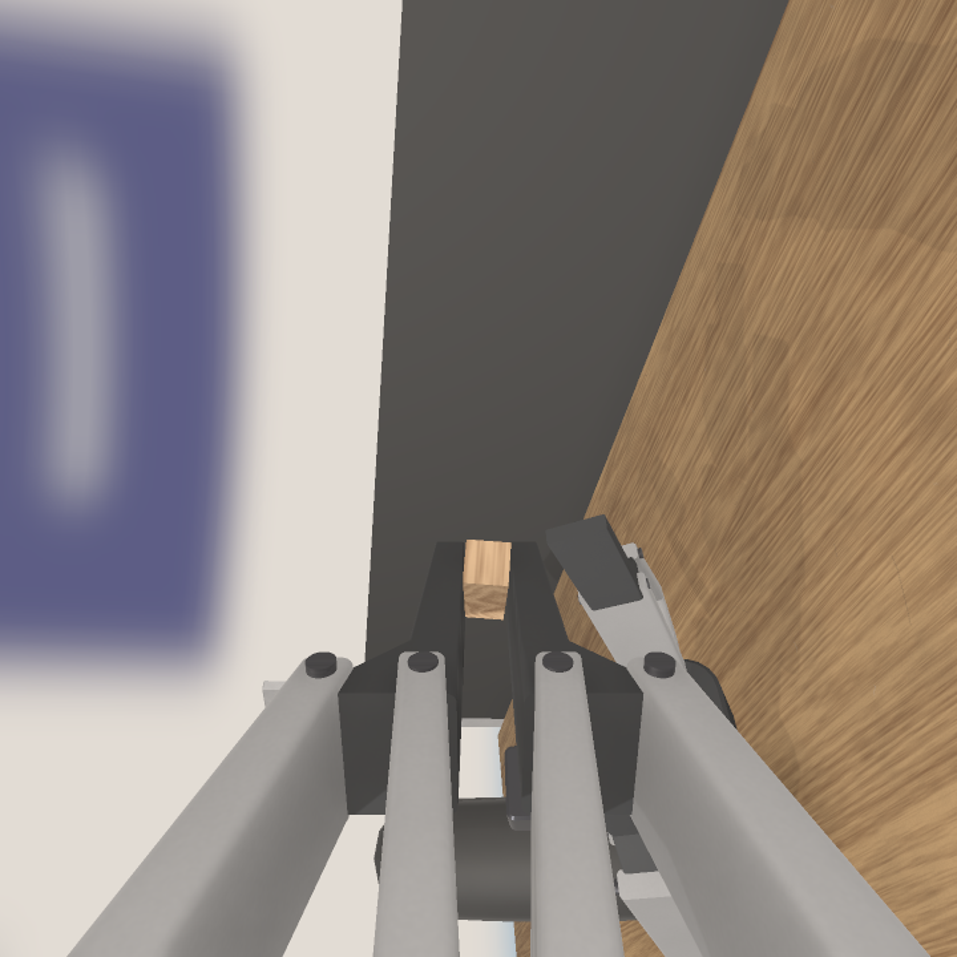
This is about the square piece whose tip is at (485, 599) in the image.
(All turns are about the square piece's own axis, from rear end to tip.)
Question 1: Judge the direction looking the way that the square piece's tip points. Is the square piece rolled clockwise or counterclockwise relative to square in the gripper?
Clockwise
